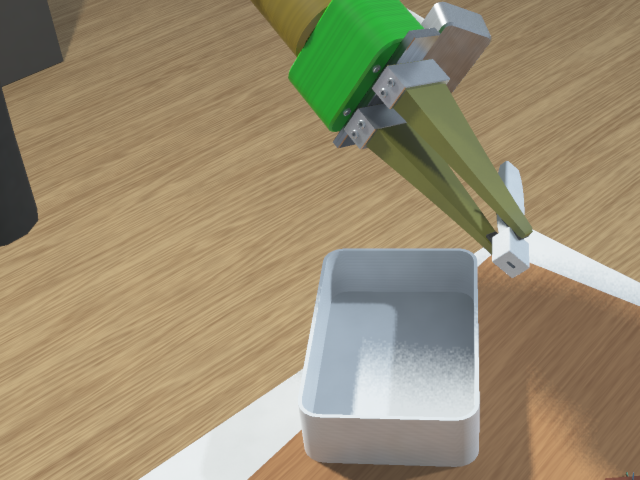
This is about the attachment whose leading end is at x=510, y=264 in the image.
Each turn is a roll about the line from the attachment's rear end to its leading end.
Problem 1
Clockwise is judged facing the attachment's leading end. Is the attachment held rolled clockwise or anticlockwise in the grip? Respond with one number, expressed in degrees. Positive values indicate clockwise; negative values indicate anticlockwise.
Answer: +14
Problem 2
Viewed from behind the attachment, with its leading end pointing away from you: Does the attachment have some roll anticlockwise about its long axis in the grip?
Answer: Yes
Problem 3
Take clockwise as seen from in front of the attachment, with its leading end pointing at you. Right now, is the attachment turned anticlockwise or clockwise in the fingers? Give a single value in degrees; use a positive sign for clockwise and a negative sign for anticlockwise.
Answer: +14
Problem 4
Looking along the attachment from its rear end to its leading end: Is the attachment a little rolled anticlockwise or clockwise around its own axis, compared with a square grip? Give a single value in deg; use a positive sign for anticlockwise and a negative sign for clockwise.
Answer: +14
